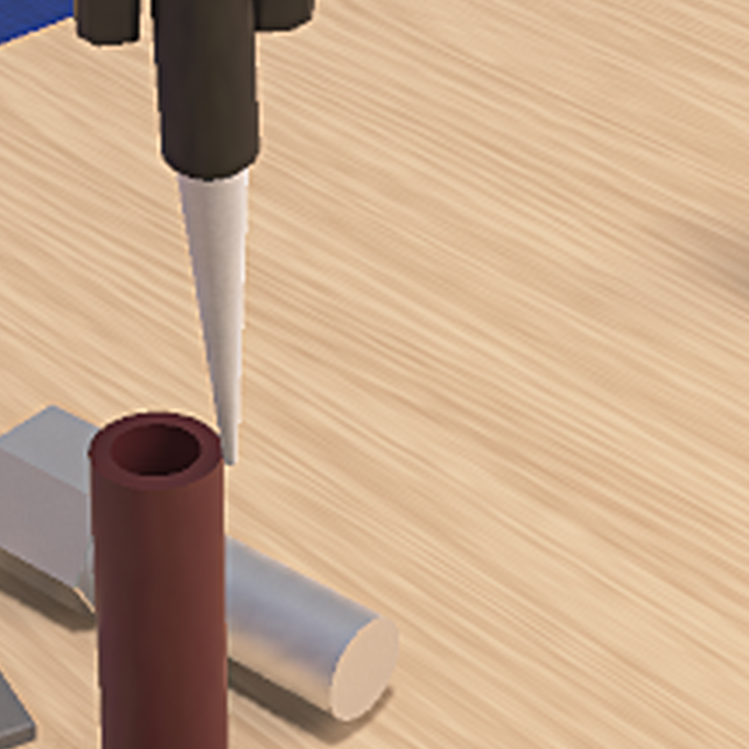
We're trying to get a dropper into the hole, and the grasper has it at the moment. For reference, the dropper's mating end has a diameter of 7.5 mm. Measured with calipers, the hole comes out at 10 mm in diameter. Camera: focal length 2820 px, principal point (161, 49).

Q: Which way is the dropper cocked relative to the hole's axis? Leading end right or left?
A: Right

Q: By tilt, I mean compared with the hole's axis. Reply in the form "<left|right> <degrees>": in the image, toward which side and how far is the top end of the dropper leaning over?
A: left 2

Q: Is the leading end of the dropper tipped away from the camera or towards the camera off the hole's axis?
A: Away

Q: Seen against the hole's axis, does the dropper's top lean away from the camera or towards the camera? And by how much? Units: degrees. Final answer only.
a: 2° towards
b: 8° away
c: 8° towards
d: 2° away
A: c

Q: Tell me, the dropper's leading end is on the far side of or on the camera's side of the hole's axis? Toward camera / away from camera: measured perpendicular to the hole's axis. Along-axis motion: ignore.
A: Camera's side

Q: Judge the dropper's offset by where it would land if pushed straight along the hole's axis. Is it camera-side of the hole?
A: Yes.

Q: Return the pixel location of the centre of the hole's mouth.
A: (155, 449)

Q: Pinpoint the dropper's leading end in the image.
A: (230, 461)

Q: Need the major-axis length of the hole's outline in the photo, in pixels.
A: 91 px

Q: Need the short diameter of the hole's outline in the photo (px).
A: 53 px

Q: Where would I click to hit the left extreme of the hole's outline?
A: (110, 451)

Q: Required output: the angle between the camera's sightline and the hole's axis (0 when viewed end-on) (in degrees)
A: 55°

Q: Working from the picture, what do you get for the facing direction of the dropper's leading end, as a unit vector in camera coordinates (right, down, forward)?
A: [0.06, 0.82, 0.57]

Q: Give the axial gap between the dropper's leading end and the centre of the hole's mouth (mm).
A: 0.3 mm

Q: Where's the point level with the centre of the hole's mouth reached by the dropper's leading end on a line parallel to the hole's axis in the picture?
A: (230, 463)
